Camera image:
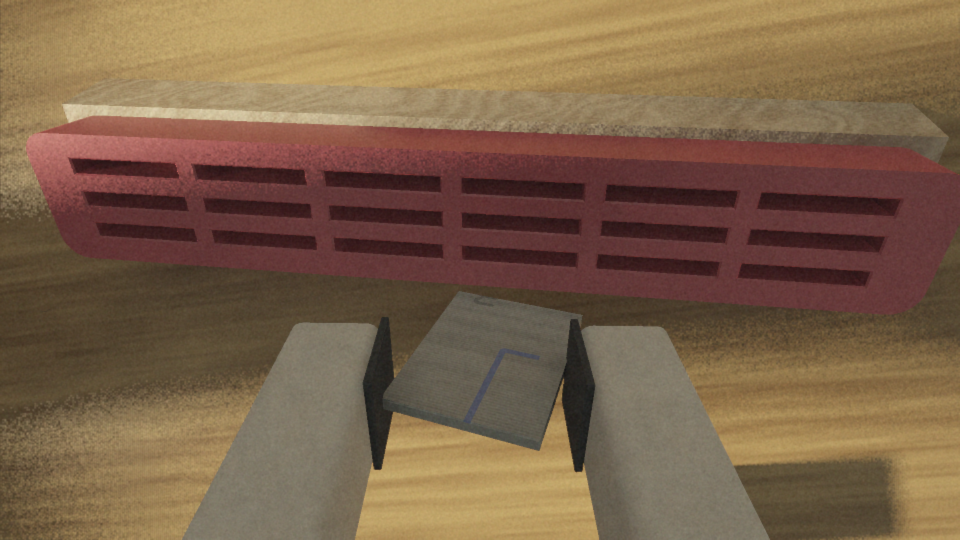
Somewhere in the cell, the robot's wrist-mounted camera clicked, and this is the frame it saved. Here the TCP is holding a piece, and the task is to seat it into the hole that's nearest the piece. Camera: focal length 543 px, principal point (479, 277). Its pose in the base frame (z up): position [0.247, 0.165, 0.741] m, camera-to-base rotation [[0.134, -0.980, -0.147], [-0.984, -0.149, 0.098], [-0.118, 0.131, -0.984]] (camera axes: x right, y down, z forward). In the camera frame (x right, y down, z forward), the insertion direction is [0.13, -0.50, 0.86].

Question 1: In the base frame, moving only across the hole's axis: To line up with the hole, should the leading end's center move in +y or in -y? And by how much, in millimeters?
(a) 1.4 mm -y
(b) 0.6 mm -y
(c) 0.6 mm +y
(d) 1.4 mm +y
d
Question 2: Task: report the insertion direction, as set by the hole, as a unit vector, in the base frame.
[0.38, 0.03, -0.93]
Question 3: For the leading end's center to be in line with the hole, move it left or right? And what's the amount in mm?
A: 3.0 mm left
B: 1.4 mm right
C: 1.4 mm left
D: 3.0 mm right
C
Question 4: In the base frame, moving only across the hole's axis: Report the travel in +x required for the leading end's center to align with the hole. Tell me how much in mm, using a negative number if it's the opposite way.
-0.3
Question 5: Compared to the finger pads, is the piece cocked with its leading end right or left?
Right
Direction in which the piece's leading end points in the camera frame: [0.33, -0.47, 0.82]
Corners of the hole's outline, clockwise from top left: (461, 246), (577, 253), (575, 268), (462, 260)
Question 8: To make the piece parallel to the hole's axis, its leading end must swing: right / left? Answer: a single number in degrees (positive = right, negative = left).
-12
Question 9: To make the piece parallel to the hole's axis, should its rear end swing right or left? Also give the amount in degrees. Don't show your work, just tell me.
12° right
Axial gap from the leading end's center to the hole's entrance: 20.4 mm
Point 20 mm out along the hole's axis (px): (511, 306)
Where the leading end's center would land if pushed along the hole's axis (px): (524, 256)
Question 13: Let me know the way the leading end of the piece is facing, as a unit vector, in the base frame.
[0.39, -0.18, -0.90]
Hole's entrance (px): (518, 257)
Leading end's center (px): (518, 306)
